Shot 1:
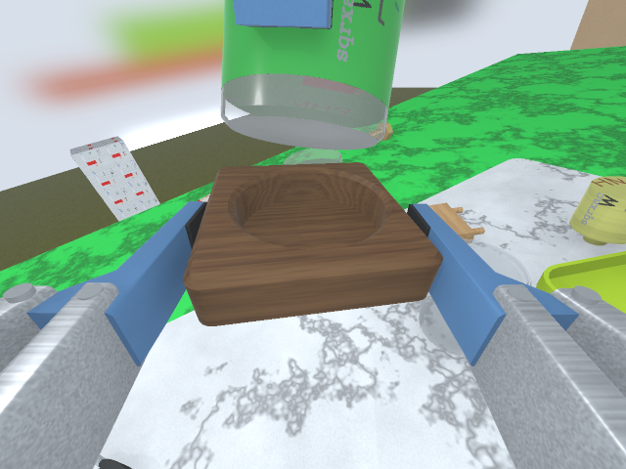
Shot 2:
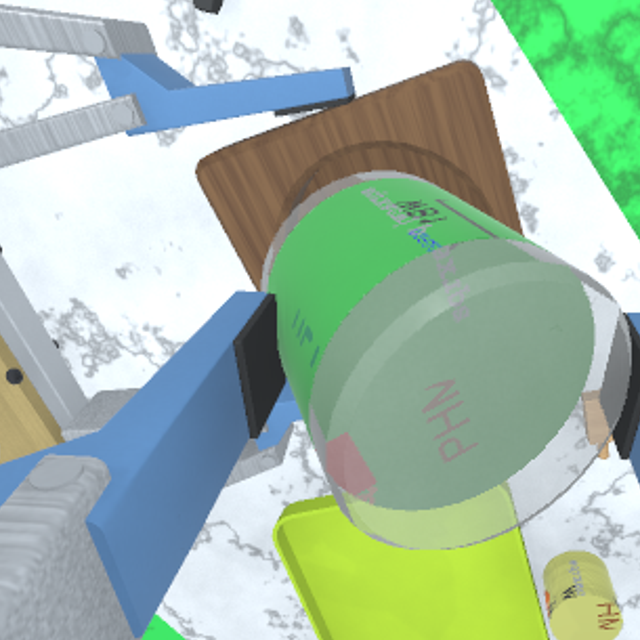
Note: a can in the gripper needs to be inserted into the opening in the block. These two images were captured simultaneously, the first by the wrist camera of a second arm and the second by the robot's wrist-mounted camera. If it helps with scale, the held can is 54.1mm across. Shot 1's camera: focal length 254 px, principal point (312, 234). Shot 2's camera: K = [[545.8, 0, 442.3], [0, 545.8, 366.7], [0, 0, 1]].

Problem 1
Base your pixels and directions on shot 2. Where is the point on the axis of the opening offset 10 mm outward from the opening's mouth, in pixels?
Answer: (384, 276)

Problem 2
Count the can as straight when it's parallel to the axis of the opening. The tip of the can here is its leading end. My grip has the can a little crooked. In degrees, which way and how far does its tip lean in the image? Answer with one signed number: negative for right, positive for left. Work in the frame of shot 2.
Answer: 25°

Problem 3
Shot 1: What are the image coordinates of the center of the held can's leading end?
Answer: (303, 137)

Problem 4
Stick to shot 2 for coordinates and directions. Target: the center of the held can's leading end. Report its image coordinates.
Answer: (376, 285)

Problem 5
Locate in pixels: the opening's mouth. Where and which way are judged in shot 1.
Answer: (310, 197)

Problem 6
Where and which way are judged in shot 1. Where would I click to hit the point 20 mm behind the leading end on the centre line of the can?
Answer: (309, 73)

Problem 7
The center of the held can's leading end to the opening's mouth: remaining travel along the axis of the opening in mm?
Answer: 23.6 mm

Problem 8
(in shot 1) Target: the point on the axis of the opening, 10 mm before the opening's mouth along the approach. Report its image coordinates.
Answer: (311, 174)

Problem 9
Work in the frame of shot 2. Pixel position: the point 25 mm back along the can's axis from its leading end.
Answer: (415, 331)

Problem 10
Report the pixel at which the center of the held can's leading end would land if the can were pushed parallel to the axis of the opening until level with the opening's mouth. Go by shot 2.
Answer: (387, 251)

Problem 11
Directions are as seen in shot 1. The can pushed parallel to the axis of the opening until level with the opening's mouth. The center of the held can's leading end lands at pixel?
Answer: (302, 197)

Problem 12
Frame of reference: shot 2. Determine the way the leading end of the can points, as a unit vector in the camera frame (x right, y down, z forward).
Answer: [-0.41, -0.49, 0.77]

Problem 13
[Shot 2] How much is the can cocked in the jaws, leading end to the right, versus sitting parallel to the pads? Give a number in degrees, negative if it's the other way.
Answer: -26

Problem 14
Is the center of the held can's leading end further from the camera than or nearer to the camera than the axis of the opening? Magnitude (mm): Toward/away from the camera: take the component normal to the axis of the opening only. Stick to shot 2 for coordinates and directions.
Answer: 2.8 mm nearer

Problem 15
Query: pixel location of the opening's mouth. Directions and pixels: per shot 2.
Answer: (389, 262)

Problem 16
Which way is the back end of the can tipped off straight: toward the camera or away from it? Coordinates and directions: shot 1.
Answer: The back end is tipped away from the camera.

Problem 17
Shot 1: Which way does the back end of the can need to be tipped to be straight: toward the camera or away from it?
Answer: The back end needs to be tipped toward the camera.

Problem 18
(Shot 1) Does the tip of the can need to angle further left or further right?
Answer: Further right
